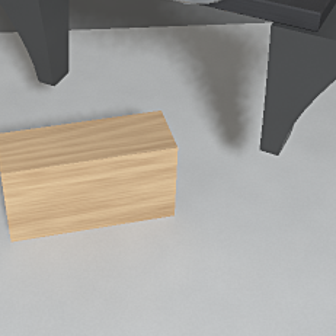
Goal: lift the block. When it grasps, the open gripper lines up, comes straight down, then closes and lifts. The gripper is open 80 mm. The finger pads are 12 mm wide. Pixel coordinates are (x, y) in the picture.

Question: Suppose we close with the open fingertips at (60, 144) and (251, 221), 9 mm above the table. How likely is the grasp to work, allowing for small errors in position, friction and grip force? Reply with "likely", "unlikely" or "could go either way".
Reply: could go either way
